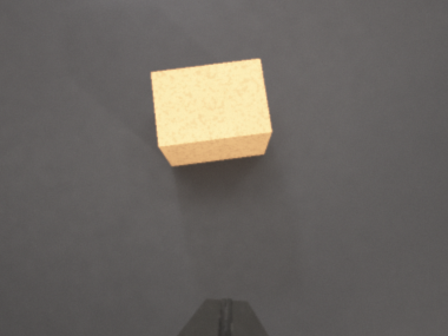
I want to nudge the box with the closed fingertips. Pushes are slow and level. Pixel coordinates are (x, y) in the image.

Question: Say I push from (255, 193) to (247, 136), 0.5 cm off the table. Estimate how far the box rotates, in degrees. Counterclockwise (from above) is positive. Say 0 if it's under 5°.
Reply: 23
